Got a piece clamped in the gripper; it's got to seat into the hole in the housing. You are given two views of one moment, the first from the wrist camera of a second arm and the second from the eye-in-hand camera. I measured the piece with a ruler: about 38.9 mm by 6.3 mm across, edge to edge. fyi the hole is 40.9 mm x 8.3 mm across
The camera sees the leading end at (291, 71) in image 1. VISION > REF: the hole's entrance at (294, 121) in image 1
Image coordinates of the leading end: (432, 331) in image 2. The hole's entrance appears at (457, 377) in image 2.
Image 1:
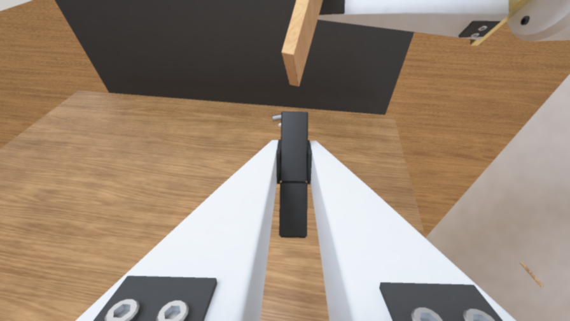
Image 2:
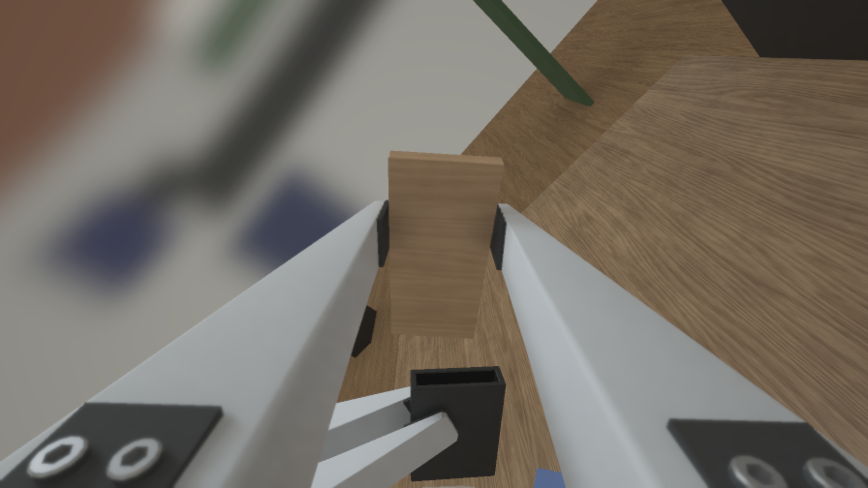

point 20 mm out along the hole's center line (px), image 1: (294, 90)
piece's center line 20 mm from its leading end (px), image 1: (300, 39)
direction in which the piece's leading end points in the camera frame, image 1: [-0.26, 0.96, -0.08]
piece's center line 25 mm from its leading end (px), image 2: (435, 293)
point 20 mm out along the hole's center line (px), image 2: (459, 344)
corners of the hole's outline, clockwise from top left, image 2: (416, 373), (495, 369), (499, 381), (417, 384)
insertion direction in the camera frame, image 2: [-0.03, 0.93, 0.38]
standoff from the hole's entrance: 26.3 mm
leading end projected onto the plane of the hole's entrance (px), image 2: (431, 375)
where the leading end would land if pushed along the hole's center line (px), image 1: (290, 116)
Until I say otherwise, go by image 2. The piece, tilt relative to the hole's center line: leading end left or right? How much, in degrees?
2° left
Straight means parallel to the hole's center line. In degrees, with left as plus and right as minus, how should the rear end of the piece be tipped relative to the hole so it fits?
+2°
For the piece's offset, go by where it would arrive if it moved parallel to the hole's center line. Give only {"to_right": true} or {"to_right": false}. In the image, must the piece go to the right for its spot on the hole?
{"to_right": true}
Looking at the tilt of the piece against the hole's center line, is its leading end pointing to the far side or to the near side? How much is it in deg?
14° to the far side
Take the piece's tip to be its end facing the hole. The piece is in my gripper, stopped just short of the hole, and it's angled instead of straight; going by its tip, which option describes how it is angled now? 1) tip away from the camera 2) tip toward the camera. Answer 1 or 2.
1
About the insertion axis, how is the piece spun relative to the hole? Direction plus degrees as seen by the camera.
CW 6°
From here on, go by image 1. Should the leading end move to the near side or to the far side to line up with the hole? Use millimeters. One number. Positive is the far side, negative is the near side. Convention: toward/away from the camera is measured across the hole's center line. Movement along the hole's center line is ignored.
12.9
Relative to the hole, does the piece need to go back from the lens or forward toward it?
Back from the lens, 12.9 mm.
